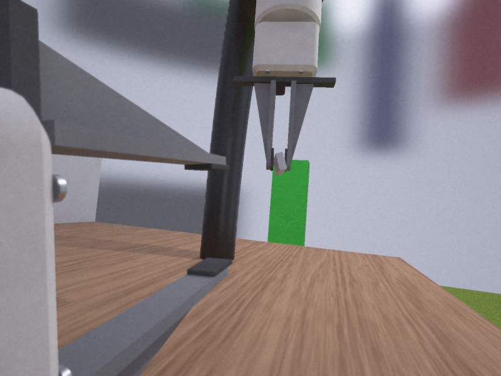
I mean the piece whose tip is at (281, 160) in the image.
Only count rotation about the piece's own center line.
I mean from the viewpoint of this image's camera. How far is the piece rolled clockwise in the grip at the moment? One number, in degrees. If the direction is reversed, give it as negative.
-17
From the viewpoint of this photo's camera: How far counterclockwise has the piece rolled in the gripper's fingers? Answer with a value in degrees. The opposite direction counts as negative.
17
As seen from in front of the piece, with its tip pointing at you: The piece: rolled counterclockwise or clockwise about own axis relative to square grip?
Counterclockwise
